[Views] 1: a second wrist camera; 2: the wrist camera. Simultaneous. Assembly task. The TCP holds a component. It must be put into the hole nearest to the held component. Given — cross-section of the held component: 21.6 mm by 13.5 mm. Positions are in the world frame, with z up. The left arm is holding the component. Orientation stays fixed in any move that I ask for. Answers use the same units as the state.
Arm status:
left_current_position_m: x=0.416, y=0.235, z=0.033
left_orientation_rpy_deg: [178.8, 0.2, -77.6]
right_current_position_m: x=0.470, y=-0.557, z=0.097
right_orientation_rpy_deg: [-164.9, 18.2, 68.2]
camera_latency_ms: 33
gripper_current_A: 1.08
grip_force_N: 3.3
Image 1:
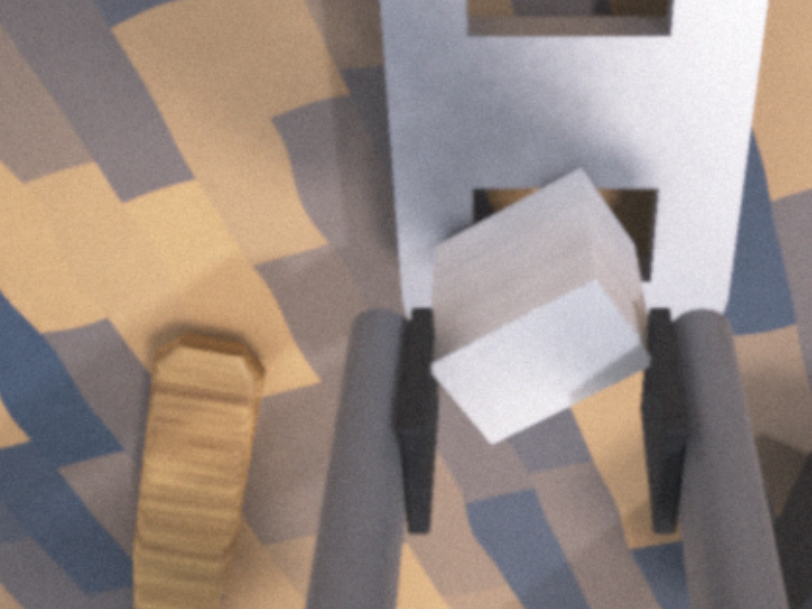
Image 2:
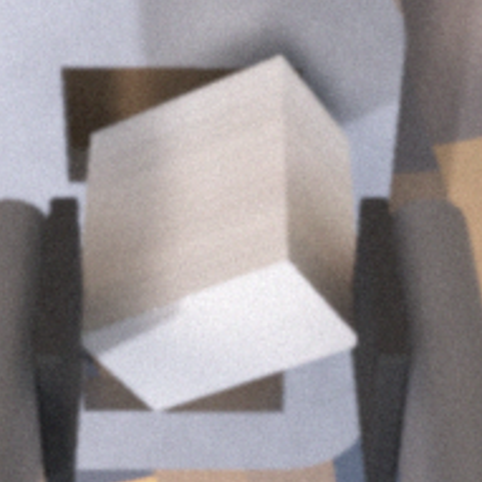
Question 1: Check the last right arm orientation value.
[-164.9, 18.2, 68.2]
